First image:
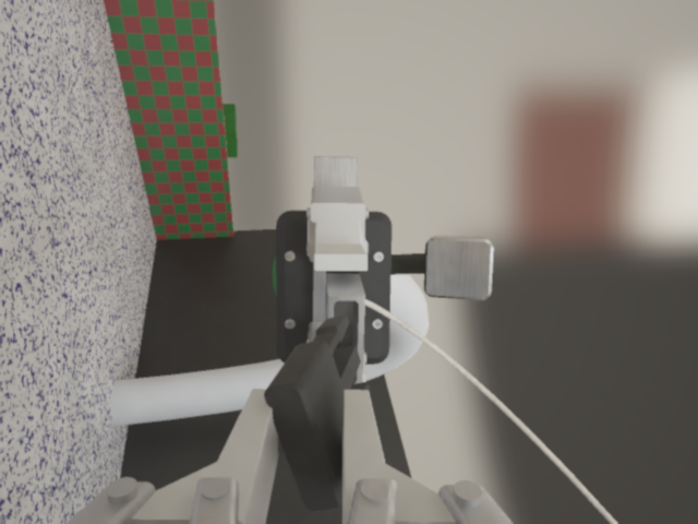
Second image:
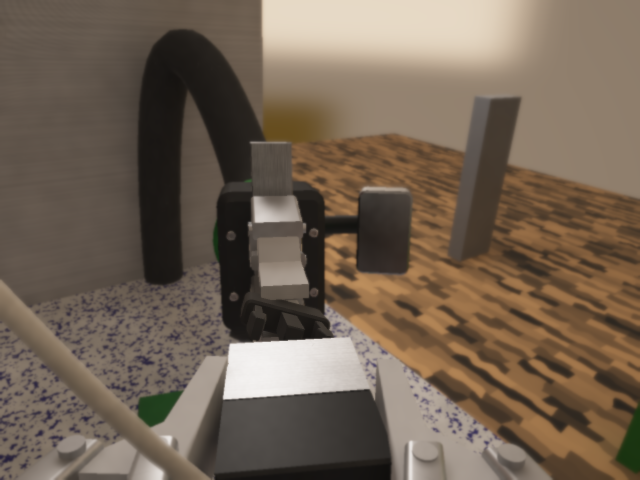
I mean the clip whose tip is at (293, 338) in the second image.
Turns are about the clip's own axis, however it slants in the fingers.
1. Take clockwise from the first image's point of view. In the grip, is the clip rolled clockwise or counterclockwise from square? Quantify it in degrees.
18° counterclockwise
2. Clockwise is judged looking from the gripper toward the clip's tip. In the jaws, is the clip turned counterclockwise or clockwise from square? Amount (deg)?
18° counterclockwise
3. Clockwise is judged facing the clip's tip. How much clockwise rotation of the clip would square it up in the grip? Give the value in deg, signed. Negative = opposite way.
-18
